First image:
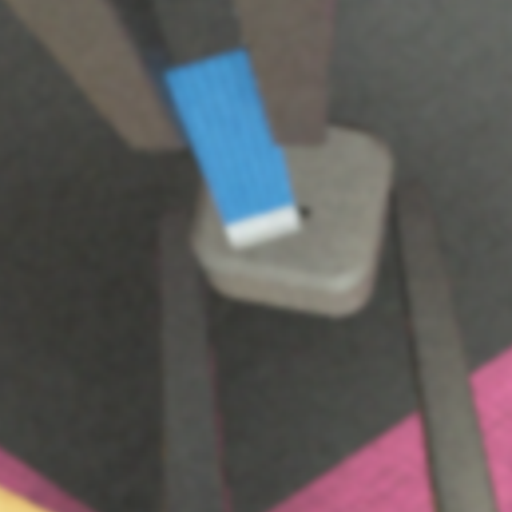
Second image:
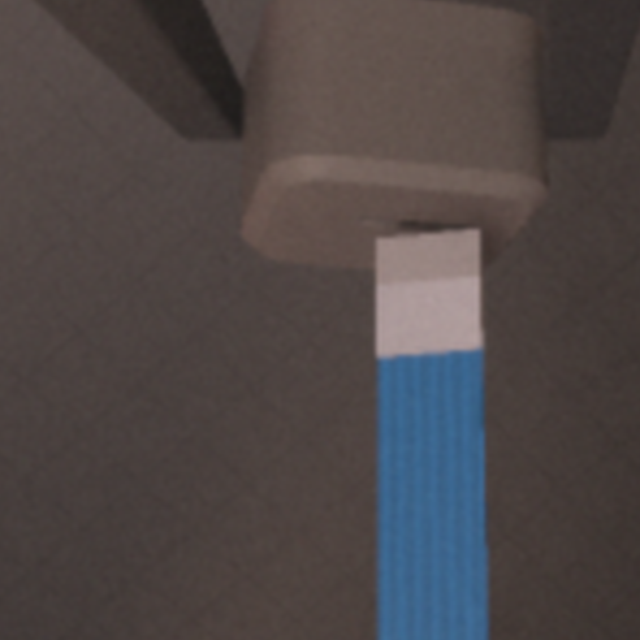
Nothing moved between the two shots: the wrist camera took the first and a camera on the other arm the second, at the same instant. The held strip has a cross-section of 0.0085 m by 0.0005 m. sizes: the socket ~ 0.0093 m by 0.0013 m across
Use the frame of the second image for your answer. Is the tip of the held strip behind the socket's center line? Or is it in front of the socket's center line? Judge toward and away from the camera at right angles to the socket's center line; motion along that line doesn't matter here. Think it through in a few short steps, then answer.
The second image: tip at [428, 234], socket at [418, 225]
The first image: tip at [266, 237], socket at [273, 204]
Let g be the gap along the axis, d the offset away from the second image's camera, and s the offset to the right in the second image
s ≈ 0.9 mm
In the second image it looks 0.7 mm out along the axis: 0.93 g + 0.36 d = 0.7
In the first image it looks -3.7 mm out along the axis: 0.29 g + 0.94 d + 0.2 s = -3.7
Solving: g = 2.7 mm, d = -5.0 mm
So: In front
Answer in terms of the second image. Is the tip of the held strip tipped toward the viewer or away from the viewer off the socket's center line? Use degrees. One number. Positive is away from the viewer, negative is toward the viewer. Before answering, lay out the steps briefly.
If it were straight, the held strip would be seen about 69° from end-on
It's seen about 69° from end-on
Its tail end leans 69 - 69 = 0°
So: 0
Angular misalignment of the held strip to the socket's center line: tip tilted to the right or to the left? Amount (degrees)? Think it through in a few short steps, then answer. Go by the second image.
Tip at [428, 234]
30 mm back along its center line: [432, 607]
If it were straight, that would be at [432, 607]
The difference has a component of 0.0 px to the left
At about 13.28 px/mm, that's 0.0 / 13.28 = 0.0 mm
Its tail end leans asin(0.0 / 30) = 0° that way
So: 0 degrees
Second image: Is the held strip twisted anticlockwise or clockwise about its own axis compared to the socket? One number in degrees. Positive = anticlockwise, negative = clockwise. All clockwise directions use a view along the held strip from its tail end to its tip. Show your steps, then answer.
Across its tip, its midline runs from [377, 239] to [479, 230]
Matched to the socket, that would run from [376, 230] to [479, 239]
So it's rolled about 29° anticlockwise
So: 29
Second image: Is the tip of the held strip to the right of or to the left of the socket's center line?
Right
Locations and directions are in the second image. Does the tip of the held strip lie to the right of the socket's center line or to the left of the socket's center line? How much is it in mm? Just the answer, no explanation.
0.9 mm right
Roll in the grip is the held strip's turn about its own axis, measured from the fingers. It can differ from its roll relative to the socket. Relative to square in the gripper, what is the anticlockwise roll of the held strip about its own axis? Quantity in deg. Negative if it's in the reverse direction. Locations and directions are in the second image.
17
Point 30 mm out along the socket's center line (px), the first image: [252, 125]
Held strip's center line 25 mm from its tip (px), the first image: [248, 176]
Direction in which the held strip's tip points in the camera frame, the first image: [0.01, 0.18, 0.98]
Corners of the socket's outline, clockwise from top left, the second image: [365, 218], [473, 227], [469, 233], [362, 223]
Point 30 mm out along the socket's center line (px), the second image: [420, 581]
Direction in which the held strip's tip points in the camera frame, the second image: [-0.03, -0.96, 0.28]
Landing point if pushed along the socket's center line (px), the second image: [428, 203]
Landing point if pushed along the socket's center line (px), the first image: [268, 242]
